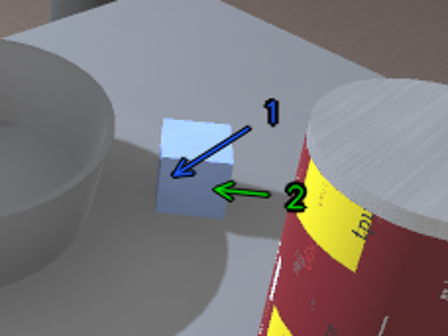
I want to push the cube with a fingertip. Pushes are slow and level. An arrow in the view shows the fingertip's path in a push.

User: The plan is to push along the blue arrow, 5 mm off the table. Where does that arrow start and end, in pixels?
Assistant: From (248, 128) to (175, 174)

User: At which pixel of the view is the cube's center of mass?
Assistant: (193, 168)

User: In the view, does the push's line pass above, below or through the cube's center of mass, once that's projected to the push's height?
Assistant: Above it

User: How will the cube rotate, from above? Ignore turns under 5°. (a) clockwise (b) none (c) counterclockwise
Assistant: c
